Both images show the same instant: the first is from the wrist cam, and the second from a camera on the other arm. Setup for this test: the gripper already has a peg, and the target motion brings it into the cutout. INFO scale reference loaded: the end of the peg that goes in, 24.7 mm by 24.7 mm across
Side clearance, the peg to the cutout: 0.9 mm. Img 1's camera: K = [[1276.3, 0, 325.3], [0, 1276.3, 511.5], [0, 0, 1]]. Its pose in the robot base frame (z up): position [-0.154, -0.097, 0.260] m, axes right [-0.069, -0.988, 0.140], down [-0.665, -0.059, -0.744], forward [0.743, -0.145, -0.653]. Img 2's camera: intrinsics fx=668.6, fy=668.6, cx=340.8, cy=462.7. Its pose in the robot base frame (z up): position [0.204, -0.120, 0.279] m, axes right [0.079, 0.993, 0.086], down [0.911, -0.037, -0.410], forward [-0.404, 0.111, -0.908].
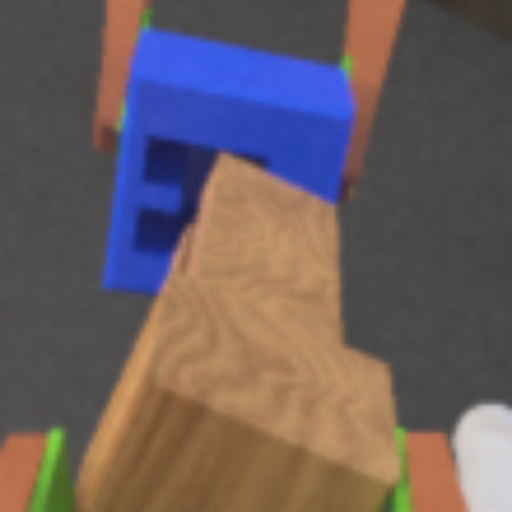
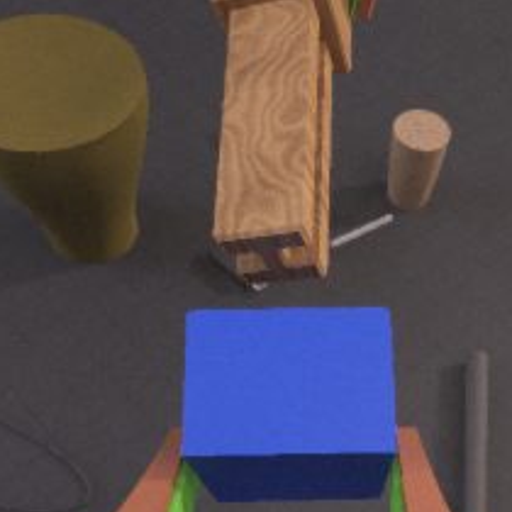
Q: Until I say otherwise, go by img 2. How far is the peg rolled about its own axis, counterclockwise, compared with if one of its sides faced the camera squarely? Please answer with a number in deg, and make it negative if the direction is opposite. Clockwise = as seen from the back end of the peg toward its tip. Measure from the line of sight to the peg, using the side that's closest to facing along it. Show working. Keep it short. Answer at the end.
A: Across its tip, its midline runs from [235, 264] to [311, 255]
Square to the camera, that would run from [232, 256] to [312, 263]
So it's rolled about 21° clockwise
Final answer: -21
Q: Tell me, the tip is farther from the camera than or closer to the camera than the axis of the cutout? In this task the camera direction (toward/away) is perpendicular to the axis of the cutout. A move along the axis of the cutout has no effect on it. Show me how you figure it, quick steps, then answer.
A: Img 2: tip at [272, 260], cutout at [314, 351]
Img 1: tip at [253, 231], cutout at [199, 205]
Let g be the gap along the axis, d the offset away from img 2's camera, and s the offset to the right in img 2
s ≈ -11.3 mm
In img 2 it looks 25.2 mm out along the axis: 0.91 g - 0.42 d - 0.01 s = 25.2
In img 1 it looks 3.8 mm out along the axis: 0.33 g + 0.94 d - 0.02 s = 3.8
Solving: g = 25.2 mm, d = -5.1 mm
Final answer: Closer
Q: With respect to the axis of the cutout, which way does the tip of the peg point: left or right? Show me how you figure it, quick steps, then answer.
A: Tip at [272, 260]
50 mm back along its center line: [280, 111]
If it were straight, that would be at [272, 111]
The difference has a component of 7.2 px right
At about 3.38 px/mm, that's 7.2 / 3.38 = 2.1 mm
Its back end leans asin(2.1 / 50) = 2° that way, so its tip points left
Final answer: Left
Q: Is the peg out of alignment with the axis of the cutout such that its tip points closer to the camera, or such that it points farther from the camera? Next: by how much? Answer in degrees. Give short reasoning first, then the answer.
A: Tip at [272, 260]
50 mm back along its center line: [280, 111]
If it were straight, that would be at [272, 111]
The difference has a component of 0.3 px farther from the camera
At about 2.59 px/mm, that's 0.3 / 2.59 = 0.1 mm
Its back end leans asin(0.1 / 50) = 0° that way
Final answer: 0°
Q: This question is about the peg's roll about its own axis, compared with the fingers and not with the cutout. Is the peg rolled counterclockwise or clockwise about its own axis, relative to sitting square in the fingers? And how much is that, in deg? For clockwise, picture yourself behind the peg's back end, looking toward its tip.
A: Clockwise, 27°
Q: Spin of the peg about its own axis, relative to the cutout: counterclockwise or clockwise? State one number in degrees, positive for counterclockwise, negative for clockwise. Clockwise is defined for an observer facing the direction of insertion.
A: -15
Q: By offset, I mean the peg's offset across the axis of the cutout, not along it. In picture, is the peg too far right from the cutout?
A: No
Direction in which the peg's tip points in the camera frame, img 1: [-0.01, -0.54, 0.84]
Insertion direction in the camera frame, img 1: [-0.05, -0.54, 0.84]
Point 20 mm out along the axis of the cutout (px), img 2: [313, 286]
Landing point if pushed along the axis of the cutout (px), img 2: [272, 343]
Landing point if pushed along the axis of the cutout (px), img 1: [253, 190]
